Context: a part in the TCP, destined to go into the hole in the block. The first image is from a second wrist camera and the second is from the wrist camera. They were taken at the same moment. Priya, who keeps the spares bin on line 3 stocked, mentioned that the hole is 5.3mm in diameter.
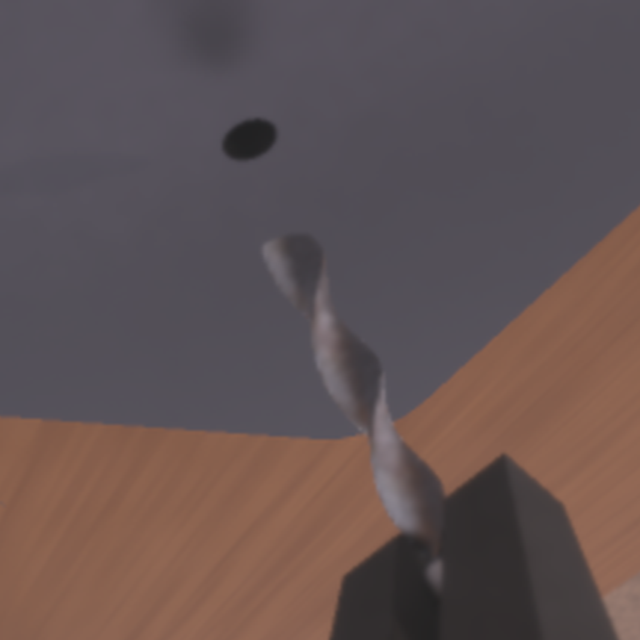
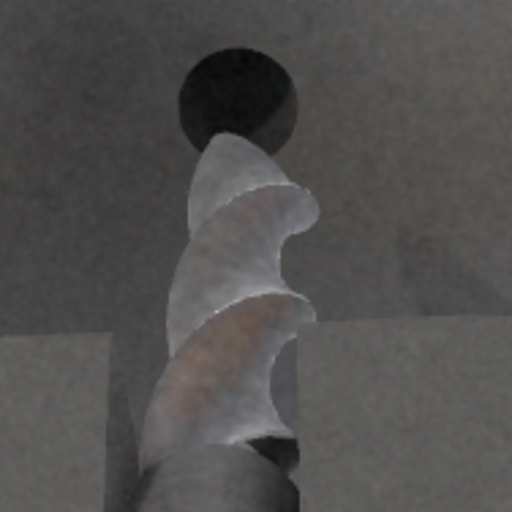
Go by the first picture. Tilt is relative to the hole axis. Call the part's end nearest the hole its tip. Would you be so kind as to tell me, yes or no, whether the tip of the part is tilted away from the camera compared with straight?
Yes

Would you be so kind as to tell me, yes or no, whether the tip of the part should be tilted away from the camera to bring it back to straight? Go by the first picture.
No

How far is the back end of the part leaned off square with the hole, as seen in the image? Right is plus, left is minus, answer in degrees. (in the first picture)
5°

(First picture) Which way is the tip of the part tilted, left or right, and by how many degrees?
Left, 5 degrees

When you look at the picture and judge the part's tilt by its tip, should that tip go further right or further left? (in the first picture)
The tip should go further right.
